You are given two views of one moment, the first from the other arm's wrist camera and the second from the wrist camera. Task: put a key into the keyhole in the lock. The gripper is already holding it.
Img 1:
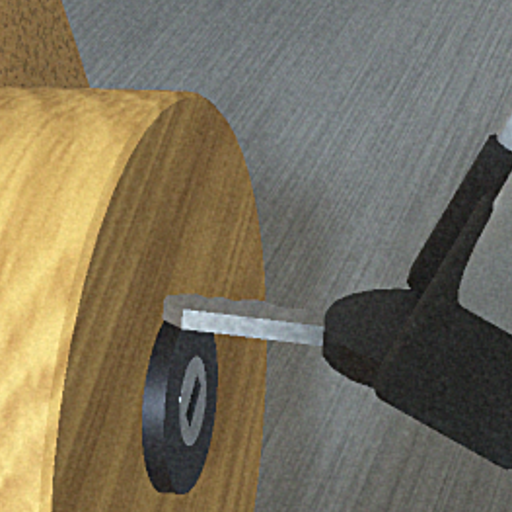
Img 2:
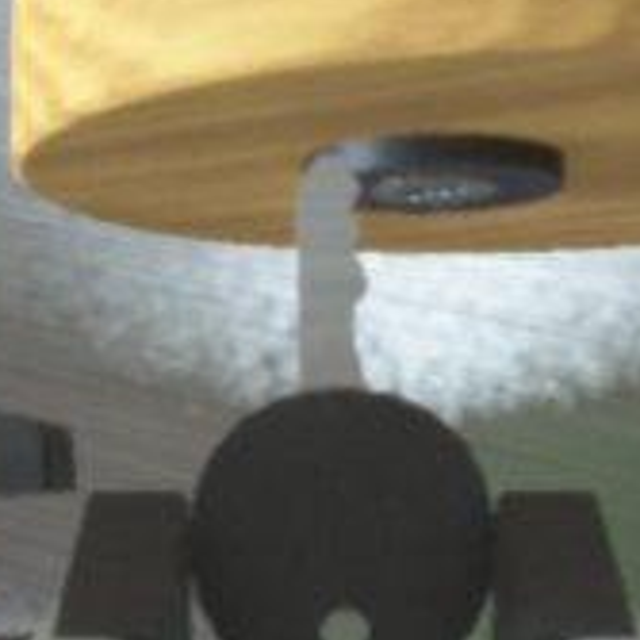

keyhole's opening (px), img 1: [193, 400]
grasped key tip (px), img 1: [165, 307]
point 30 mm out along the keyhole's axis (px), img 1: [410, 411]
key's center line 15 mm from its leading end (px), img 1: [285, 322]
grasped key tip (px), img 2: [328, 156]
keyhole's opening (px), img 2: [433, 190]
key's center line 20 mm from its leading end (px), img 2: [336, 390]
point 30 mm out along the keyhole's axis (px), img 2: [440, 508]
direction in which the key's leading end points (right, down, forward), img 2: [-0.03, -1.00, 0.06]
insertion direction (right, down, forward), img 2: [-0.01, -0.99, 0.15]
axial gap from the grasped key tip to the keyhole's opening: 0 mm
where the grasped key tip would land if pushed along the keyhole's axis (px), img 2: [328, 153]
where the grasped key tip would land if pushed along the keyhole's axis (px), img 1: [163, 307]

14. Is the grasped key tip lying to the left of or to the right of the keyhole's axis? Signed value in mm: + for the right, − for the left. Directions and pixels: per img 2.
-9

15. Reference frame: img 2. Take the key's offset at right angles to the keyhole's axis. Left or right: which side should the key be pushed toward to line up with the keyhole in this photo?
right

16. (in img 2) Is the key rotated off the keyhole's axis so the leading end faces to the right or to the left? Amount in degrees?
1 degree left

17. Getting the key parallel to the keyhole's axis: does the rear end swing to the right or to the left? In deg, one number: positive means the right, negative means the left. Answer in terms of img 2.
-1

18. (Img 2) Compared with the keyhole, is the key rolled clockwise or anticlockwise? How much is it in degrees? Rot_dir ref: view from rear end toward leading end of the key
31 degrees clockwise

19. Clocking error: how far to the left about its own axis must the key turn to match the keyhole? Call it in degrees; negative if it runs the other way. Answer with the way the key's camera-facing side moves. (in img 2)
31

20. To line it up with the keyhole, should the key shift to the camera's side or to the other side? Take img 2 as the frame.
the other side

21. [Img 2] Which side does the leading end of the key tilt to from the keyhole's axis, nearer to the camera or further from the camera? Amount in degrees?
5 degrees nearer

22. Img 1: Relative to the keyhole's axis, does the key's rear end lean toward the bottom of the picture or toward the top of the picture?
down

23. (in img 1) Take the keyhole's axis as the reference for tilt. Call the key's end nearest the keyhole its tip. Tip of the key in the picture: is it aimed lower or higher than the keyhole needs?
higher
